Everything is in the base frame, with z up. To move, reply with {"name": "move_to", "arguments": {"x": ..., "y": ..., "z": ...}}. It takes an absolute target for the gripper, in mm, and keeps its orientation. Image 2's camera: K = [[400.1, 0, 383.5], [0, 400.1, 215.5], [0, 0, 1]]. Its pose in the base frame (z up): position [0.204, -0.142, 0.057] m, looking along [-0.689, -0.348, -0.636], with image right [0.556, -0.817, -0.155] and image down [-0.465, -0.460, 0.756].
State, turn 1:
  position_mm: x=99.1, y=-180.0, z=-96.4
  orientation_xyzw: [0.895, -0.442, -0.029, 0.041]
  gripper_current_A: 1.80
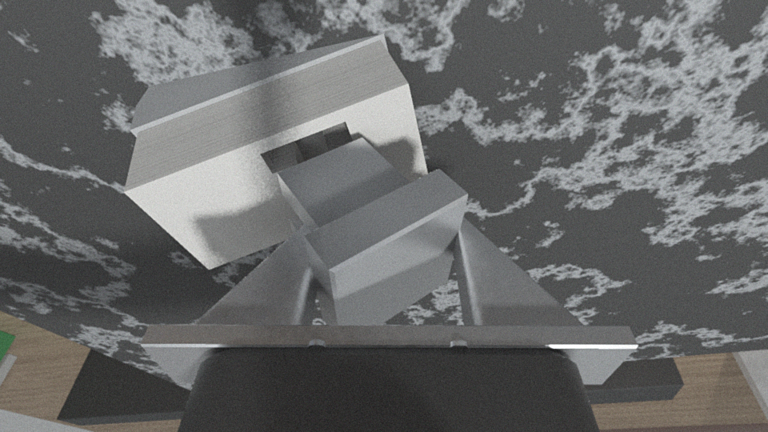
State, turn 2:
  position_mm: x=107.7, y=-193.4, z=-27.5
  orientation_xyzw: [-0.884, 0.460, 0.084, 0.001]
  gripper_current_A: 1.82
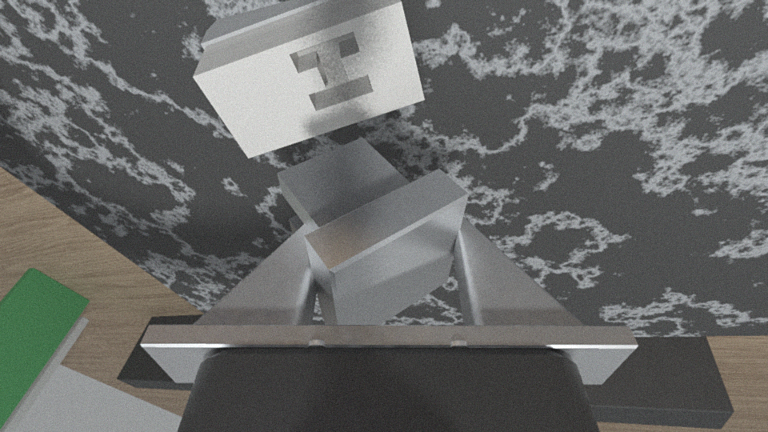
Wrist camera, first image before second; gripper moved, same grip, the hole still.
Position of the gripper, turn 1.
x=99.1, y=-180.0, z=-96.4

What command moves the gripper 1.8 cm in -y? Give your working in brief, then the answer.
Now at x=107.7, y=-193.4, z=-27.5
Move by x=0.0, y=-18.0, z=0.0
x: 107.7 + 0.0 = 107.7
y: -193.4 - 18.0 = -211.4
z: -27.5 + 0.0 = -27.5
So: {"name": "move_to", "arguments": {"x": 107.7, "y": -211.4, "z": -27.5}}
